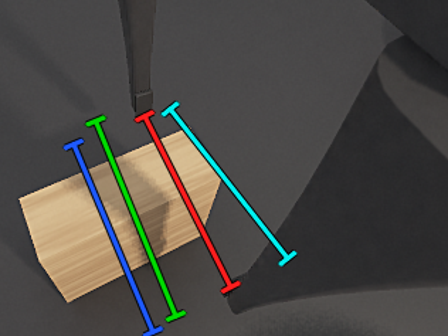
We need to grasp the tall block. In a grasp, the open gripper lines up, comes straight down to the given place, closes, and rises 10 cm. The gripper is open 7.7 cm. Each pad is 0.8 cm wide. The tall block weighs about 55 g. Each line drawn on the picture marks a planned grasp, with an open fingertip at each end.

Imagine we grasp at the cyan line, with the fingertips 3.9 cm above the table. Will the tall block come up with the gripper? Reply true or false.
false
